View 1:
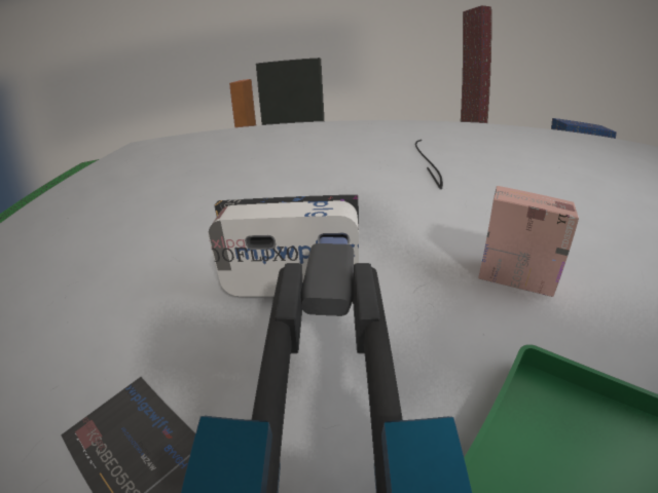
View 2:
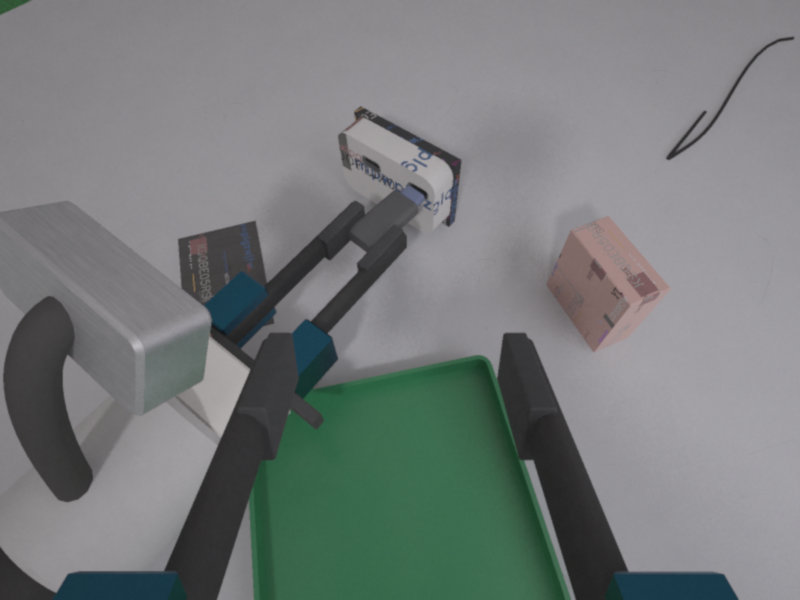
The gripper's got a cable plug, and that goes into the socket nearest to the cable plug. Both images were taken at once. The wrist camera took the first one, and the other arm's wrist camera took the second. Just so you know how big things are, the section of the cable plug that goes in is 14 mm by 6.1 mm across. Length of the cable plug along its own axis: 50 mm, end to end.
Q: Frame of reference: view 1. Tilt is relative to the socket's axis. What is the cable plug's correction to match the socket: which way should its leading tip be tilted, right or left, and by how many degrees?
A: Left, 2 degrees
